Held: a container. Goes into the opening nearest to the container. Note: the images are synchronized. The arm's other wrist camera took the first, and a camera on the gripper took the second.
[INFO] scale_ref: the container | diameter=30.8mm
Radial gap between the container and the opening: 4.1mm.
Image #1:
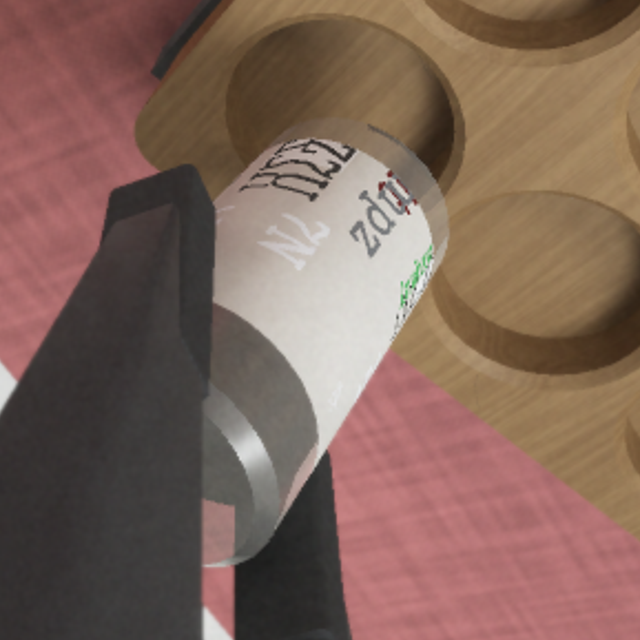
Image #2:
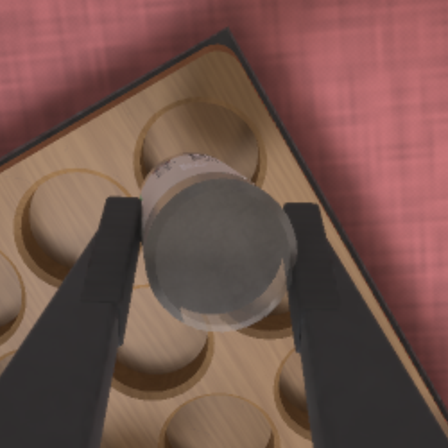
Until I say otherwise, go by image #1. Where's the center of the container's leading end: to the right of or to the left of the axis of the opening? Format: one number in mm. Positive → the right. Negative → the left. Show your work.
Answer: Leading end at [354, 204], opening at [334, 130]
Gap along the axis ≈ 20.8 mm
Pushed straight in, it lands at [376, 134]
Its miss has a component of 41.4 px to the right
Scale that way ≈ 6.07 px/mm
Offset = 41.4 / 6.07 = 6.8 mm
Answer: 6.8

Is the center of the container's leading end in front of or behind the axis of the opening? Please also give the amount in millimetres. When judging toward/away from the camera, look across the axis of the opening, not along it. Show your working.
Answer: Image #1: leading end at [354, 204], opening at [334, 130]
Image #2: leading end at [190, 204], opening at [200, 163]
Let g be the gap along the axis, d the offset away from image #1's camera, and s the offset to the right in image #1
s ≈ 6.8 mm
In image #1 it looks 9.4 mm out along the axis: 0.54 g + 0.84 d - 0.03 s = 9.4
In image #2 it looks 12.0 mm out along the axis: 0.26 g - 0.55 d + 0.79 s = 12.0
Solving: g = 21.1 mm, d = -2.1 mm
Answer: 2.1 mm in front

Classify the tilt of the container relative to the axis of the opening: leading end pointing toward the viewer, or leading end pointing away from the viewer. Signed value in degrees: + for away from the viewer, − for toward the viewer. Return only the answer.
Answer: 0

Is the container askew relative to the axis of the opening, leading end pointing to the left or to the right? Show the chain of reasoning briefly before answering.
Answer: Leading end at [354, 204]
30 mm back along its center line: [269, 311]
If it were straight, that would be at [312, 332]
The difference has a component of 47.3 px to the left
At about 7.69 px/mm, that's 47.3 / 7.69 = 6.2 mm
Its tail end leans asin(6.2 / 30) = 12° that way, so its leading end points to the right
Answer: right
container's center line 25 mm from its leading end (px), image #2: [200, 220]
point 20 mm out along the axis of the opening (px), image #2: [199, 181]
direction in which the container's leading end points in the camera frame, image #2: [-0.11, -0.02, 0.99]
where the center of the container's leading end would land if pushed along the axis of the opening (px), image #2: [192, 182]

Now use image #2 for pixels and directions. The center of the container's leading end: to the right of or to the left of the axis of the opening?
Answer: left

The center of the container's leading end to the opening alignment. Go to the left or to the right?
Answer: right
